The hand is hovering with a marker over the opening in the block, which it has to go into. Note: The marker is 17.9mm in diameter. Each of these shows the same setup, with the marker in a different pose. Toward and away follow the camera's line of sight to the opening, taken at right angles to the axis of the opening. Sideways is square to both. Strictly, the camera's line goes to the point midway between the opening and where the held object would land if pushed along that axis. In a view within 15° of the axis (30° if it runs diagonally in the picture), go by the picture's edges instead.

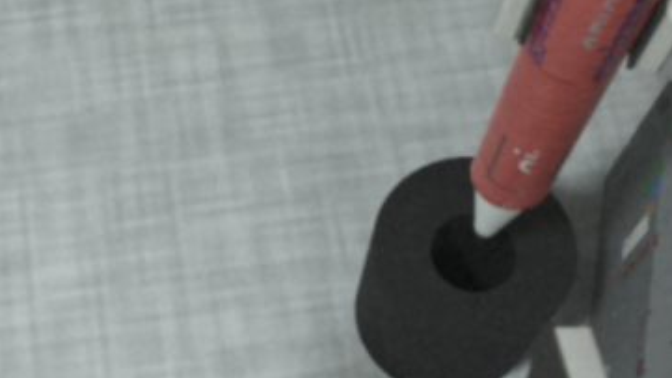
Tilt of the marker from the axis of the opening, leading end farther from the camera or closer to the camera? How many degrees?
0 degrees

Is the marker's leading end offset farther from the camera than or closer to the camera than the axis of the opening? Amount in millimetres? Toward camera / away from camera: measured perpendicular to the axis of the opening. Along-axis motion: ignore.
0.0 mm
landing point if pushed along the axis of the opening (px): [473, 252]
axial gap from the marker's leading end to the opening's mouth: 6.9 mm

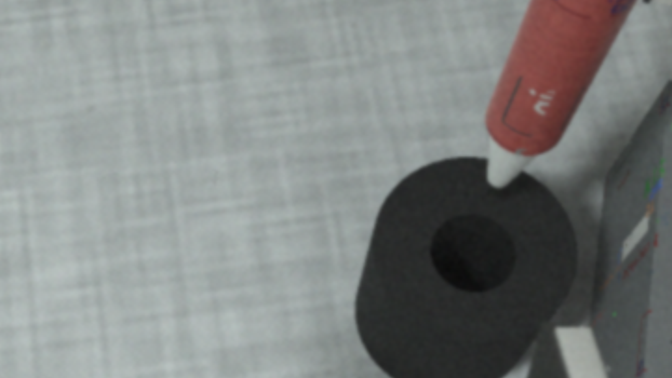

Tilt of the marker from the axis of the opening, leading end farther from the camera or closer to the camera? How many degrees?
0 degrees

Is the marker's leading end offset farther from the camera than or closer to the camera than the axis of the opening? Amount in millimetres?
13.1 mm farther
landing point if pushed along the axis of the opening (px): [484, 208]
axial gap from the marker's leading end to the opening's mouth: 7.9 mm

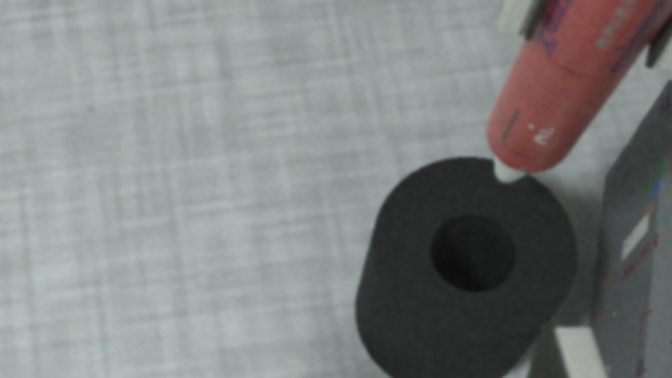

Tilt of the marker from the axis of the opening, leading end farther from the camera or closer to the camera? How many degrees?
11 degrees farther

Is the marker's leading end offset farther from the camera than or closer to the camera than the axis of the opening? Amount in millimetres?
6.0 mm farther
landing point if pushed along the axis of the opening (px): [477, 231]
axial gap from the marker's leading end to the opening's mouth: 26.6 mm

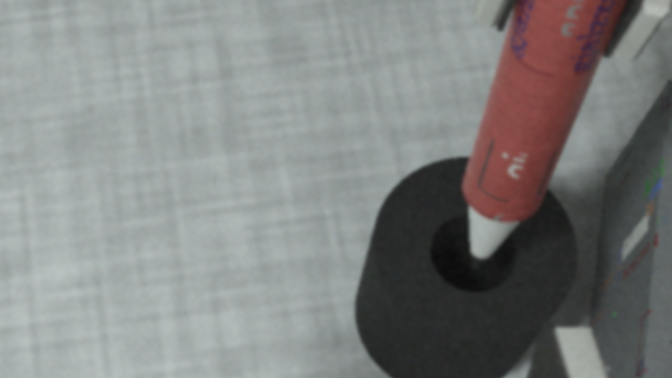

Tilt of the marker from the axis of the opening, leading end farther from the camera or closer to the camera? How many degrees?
5 degrees closer

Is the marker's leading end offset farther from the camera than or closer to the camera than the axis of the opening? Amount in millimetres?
4.5 mm closer
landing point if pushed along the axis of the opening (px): [473, 270]
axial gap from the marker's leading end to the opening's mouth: 2.5 mm

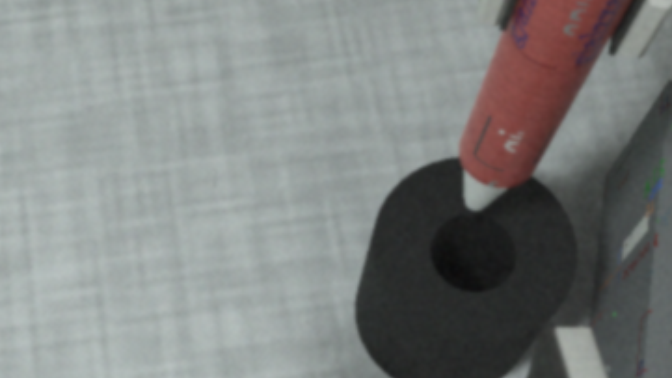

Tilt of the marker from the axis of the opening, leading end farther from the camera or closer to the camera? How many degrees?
3 degrees farther

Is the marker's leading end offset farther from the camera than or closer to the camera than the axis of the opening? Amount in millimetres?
5.0 mm farther
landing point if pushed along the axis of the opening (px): [462, 229]
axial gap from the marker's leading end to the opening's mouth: 8.6 mm

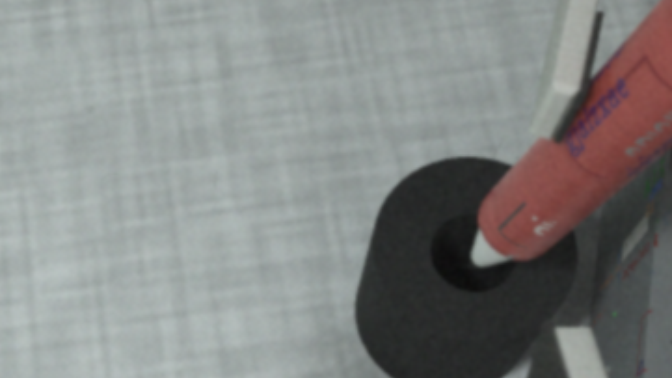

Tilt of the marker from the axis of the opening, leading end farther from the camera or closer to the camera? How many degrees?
4 degrees farther

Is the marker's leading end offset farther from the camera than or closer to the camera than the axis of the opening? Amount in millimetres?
4.7 mm closer
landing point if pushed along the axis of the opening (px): [470, 269]
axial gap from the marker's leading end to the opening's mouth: 2.3 mm

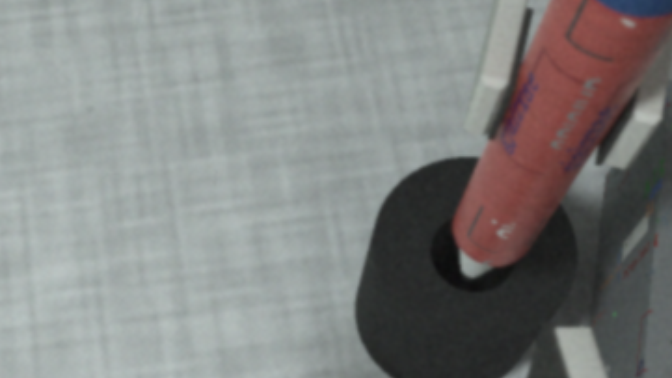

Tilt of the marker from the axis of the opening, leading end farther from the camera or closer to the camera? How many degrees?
5 degrees farther

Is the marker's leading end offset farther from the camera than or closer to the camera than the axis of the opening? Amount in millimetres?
7.8 mm closer
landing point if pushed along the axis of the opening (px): [465, 279]
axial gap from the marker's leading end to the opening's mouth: 1.0 mm
